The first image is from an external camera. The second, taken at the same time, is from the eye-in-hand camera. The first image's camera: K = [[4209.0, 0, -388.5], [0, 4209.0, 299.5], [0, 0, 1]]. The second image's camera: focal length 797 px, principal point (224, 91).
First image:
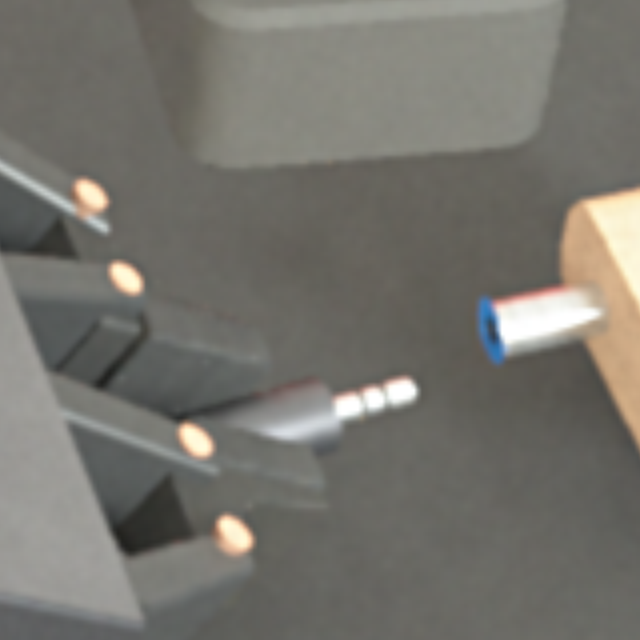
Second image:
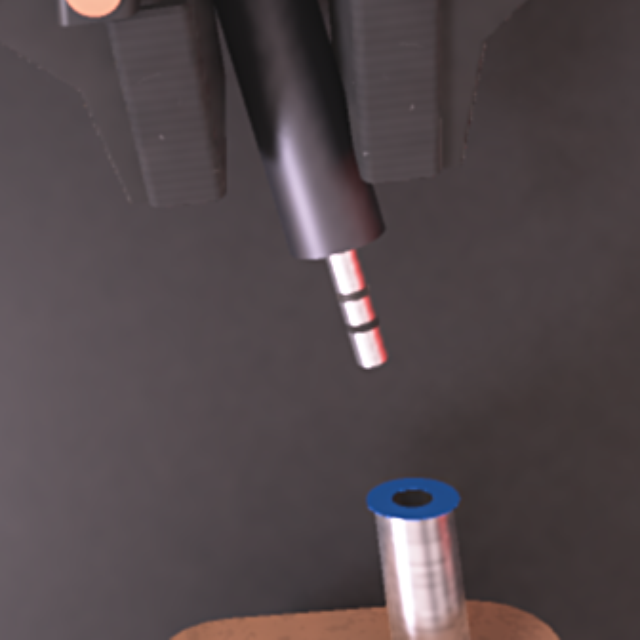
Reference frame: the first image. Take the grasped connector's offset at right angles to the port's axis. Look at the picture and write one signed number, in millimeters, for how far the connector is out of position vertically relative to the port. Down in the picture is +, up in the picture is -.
+5.3 mm
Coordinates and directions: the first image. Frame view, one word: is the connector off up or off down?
down
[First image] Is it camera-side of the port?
No.
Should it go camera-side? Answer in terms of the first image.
Yes.
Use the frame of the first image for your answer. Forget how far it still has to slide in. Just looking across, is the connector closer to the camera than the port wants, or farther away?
farther away
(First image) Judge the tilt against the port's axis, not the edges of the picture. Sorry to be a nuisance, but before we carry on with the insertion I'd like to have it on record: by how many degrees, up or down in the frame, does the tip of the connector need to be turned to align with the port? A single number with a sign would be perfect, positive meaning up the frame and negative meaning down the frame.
-3°
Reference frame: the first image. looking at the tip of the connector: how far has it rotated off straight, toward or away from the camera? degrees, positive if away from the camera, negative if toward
+12°
